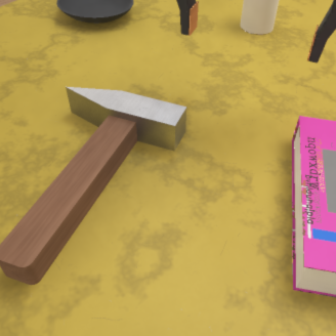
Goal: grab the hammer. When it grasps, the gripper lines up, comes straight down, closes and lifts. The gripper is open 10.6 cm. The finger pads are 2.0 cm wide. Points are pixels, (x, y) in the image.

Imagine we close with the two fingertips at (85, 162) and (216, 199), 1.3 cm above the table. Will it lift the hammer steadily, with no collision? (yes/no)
no
